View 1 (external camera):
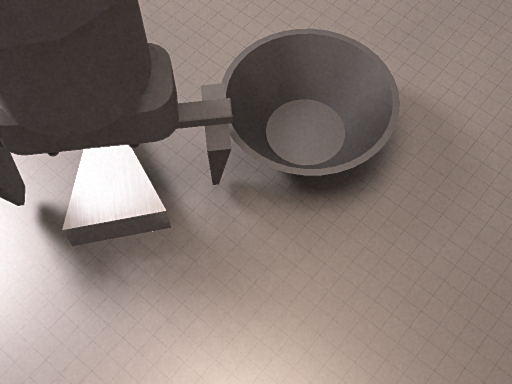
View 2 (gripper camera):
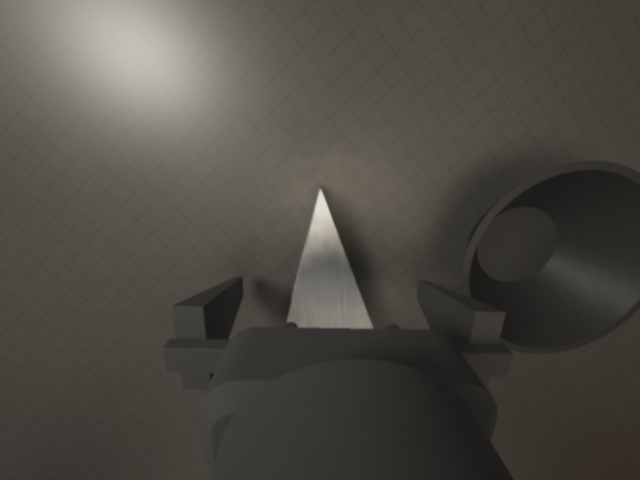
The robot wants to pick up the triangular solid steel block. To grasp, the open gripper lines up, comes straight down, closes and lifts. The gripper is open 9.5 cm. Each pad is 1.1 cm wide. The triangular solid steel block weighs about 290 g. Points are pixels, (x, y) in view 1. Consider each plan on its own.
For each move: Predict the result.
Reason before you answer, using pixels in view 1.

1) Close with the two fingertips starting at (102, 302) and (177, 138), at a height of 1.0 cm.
Way in: clear.
The fingers overlap it by 0.9 cm from their tips.
They meet a corner or a slope.
That's too steep for friction to hold.
Answer: It slips out of the fingers as they lift.

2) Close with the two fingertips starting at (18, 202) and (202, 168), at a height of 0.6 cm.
Way in: clear.
The fingers overlap it by 1.3 cm from their tips.
Width at the pads: 3.7 cm
Once gripped, the pads press on it about 20° from head-on.
Weight: about 290 g
Center of mass: (113, 183), 0.1 cm horizontally from the middle of where it's gripped
The pads can hold that.
Answer: It's held firmly, and lifts cleanly.

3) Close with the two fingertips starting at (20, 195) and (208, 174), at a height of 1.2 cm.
Way in: clear.
The fingers overlap it by 0.8 cm from their tips.
Width at the pads: 3.9 cm
Once gripped, the pads press on it about 20° from head-on.
Weight: about 290 g
Center of mass: (113, 183), 0.2 cm horizontally from the middle of where it's gripped
The pads can hold that.
Answer: It's held firmly, and lifts cleanly.
